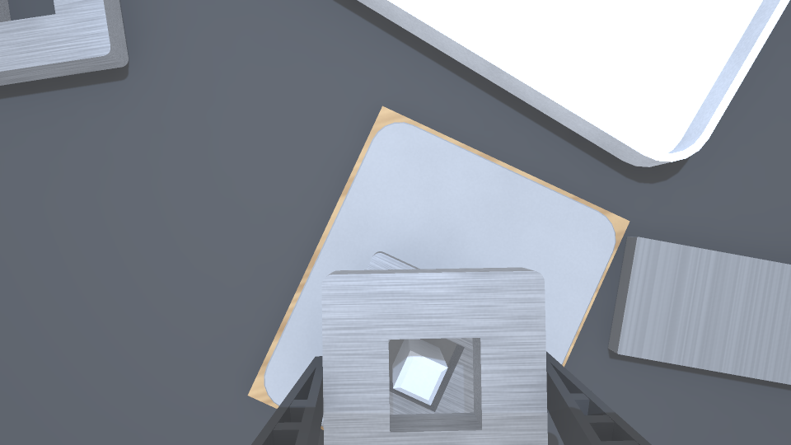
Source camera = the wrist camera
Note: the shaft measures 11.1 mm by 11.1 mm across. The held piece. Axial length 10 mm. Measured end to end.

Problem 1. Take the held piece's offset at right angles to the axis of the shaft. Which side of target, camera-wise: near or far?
Near.
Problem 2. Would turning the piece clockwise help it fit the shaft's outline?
Yes.
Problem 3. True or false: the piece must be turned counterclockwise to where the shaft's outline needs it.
False
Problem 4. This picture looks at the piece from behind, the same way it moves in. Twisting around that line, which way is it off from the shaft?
Counterclockwise.
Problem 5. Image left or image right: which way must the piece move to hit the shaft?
Image left
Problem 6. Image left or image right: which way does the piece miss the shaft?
Image right
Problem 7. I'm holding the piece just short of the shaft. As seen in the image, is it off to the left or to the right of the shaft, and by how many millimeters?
To the right, 3.1 mm
